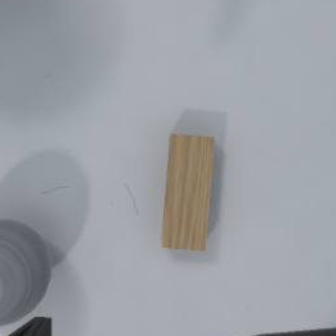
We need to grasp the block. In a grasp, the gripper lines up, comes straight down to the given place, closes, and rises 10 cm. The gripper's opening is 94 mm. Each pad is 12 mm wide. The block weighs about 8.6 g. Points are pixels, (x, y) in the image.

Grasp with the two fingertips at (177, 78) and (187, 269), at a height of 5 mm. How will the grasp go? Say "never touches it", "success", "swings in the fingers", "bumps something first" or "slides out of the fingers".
success
